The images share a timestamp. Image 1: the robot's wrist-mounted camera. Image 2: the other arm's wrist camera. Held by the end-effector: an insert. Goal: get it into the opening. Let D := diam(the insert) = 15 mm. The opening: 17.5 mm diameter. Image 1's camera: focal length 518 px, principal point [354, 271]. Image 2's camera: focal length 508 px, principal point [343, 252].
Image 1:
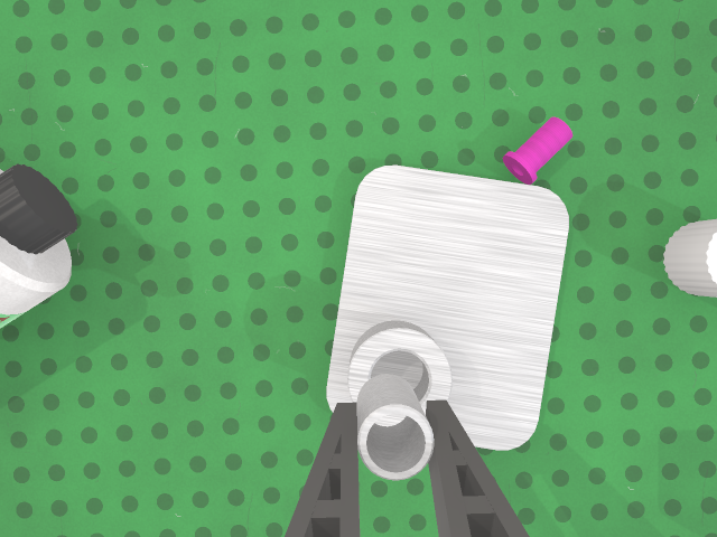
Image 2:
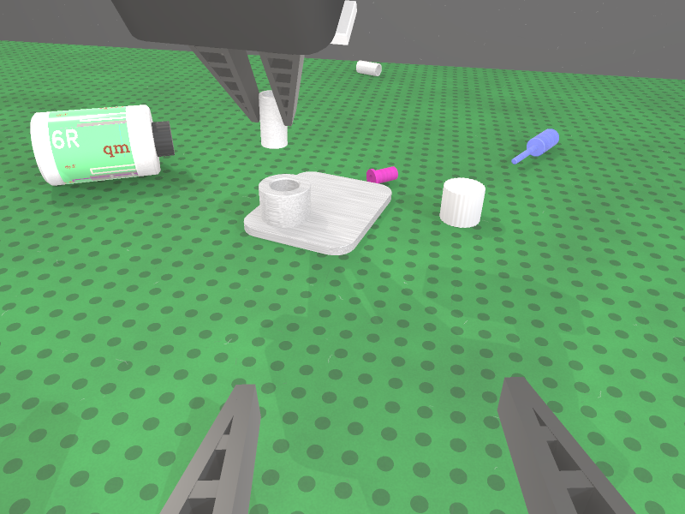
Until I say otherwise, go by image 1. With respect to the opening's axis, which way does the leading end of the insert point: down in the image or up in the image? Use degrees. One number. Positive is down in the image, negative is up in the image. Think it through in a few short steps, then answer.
Leading end at [386, 403]
20 mm back along its center line: [392, 429]
If it were straight, that would be at [390, 429]
The difference has a component of 0.2 px up in the image
At about 4.72 px/mm, that's 0.2 / 4.72 = 0.0 mm
Its rear end leans asin(0.0 / 20) = 0° that way
Answer: 0
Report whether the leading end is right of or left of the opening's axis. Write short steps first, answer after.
Leading end at [386, 403], opening at [399, 380]
Gap along the axis ≈ 25.0 mm
Pushed straight in, it lands at [383, 380]
Its miss has a component of 16.6 px left
Scale that way ≈ 3.36 px/mm
Offset = 16.6 / 3.36 = 4.9 mm
Answer: Left
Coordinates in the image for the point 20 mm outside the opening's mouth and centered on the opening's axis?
[405, 397]
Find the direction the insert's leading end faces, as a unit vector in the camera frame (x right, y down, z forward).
[0.00, -0.01, 1.00]
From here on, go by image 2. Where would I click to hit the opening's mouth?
[284, 184]
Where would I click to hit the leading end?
[274, 143]
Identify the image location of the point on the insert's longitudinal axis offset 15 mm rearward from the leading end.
[273, 118]
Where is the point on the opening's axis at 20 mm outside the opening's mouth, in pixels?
[283, 152]
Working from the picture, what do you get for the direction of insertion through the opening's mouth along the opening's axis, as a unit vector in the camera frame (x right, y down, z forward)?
[-0.02, 0.84, 0.54]
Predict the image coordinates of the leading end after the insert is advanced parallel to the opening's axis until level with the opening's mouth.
[276, 183]
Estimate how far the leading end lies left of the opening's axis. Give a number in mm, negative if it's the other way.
4.6
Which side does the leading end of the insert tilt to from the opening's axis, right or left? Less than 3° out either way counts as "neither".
neither
